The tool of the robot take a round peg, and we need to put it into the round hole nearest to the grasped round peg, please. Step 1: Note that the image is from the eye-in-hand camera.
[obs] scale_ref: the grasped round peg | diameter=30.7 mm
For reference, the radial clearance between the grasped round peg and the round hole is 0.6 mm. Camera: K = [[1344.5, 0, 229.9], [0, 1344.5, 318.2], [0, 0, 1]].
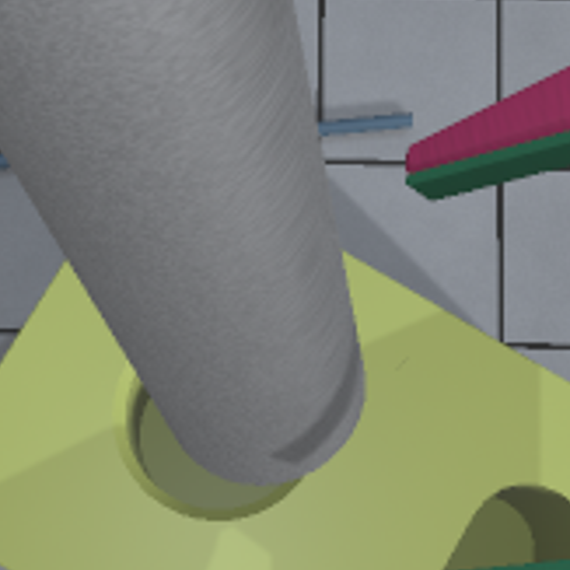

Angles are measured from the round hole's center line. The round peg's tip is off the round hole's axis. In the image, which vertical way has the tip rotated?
Down
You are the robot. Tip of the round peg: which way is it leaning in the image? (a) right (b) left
a
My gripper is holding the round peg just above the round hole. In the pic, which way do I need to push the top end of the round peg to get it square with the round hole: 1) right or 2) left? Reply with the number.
1
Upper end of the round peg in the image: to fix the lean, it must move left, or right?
right
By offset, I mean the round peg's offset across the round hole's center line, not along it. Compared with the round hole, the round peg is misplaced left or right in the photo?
Right
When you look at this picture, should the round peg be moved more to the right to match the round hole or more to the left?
left
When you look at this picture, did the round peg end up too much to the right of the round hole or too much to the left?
right
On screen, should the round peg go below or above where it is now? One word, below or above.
below
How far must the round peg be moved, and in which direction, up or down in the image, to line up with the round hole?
1.5 mm down
